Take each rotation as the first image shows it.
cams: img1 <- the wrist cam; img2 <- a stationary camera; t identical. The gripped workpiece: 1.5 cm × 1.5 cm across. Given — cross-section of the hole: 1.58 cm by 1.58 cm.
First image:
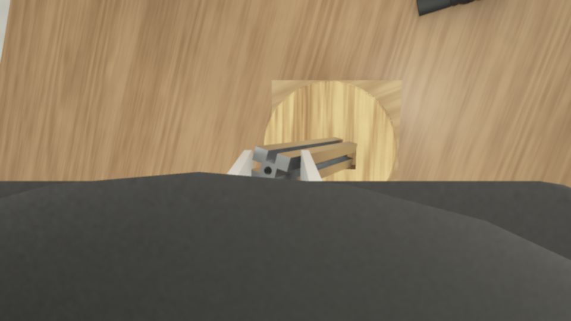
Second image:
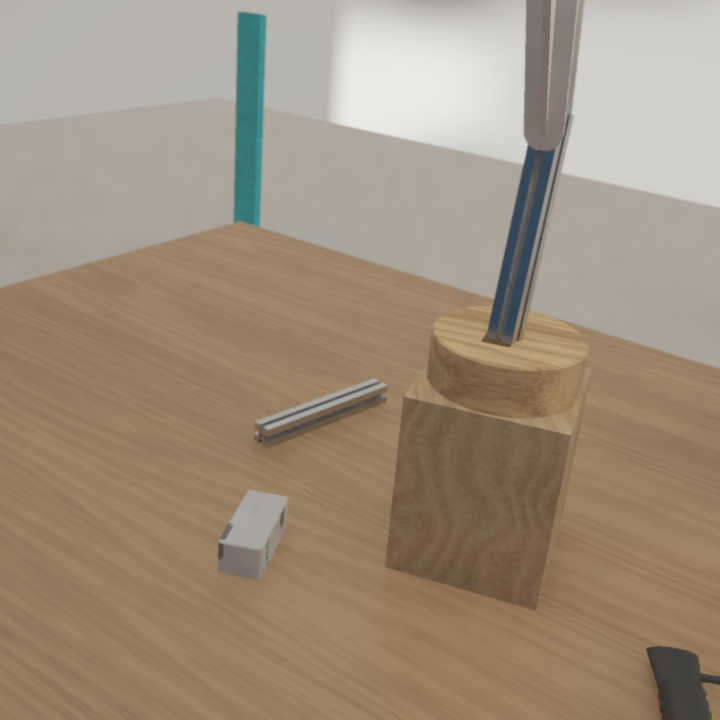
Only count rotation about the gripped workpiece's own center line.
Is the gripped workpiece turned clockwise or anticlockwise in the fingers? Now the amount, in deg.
15.8° clockwise

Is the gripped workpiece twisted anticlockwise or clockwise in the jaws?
Clockwise
